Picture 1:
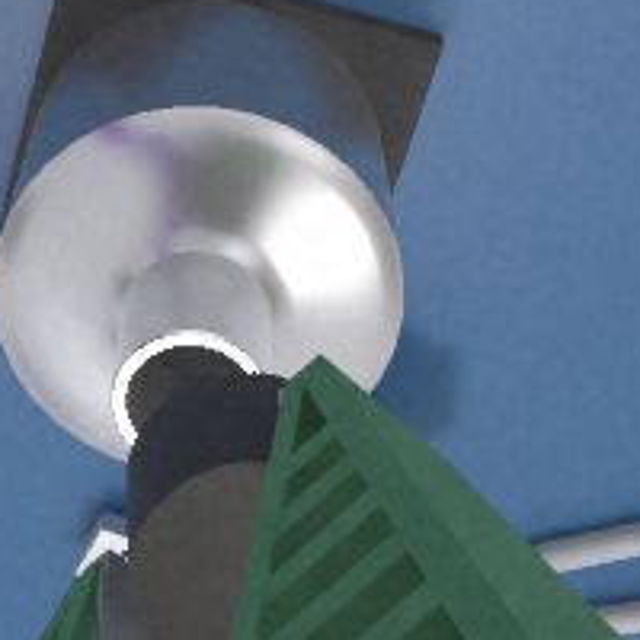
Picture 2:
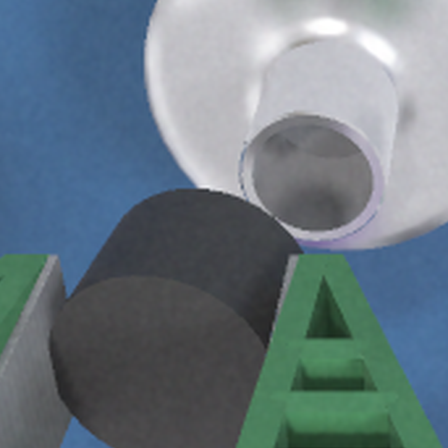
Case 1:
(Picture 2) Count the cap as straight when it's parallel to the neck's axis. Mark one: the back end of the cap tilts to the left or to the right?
left

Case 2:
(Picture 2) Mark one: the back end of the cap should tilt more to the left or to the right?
right

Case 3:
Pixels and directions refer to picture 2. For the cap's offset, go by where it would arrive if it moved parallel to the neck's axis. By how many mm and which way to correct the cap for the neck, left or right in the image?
8 mm right
